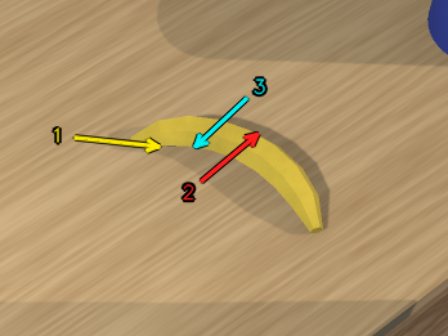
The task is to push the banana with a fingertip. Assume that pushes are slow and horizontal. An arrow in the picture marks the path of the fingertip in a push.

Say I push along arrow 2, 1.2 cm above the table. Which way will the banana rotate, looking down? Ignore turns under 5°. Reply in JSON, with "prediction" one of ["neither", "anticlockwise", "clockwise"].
{"prediction": "clockwise"}
